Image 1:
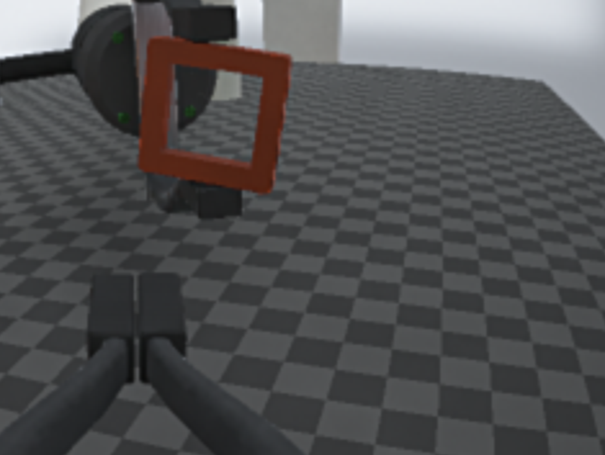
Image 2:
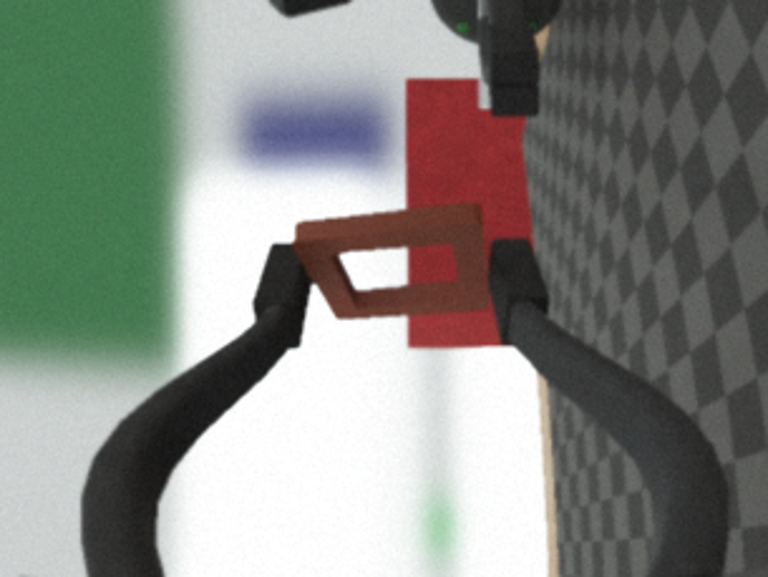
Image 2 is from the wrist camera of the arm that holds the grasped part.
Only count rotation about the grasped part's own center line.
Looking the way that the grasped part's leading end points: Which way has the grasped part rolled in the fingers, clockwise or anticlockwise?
anticlockwise

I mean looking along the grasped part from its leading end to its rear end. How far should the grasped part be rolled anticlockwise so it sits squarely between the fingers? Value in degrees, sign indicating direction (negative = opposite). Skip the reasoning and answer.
9

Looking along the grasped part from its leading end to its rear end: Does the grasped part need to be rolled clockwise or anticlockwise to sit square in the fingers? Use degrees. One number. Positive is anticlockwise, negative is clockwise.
9

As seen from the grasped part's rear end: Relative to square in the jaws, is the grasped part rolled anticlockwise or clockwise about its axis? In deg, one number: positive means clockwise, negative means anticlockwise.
-9
